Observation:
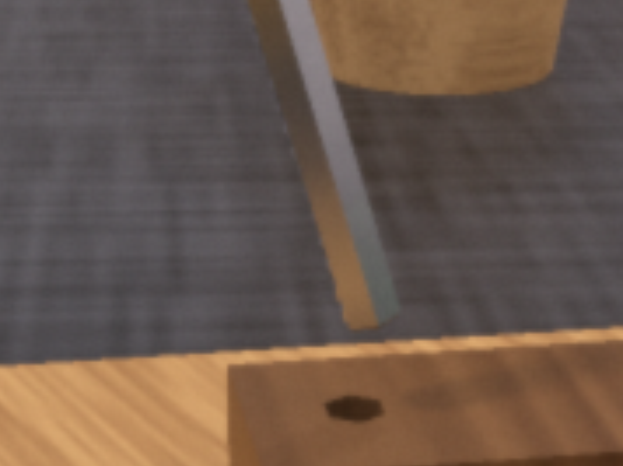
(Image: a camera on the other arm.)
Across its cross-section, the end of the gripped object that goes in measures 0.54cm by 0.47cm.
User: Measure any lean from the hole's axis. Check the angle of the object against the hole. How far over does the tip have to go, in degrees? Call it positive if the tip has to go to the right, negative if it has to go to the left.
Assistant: -17.0°
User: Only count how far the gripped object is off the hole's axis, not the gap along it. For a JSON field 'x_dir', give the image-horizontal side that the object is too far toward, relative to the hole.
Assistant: right
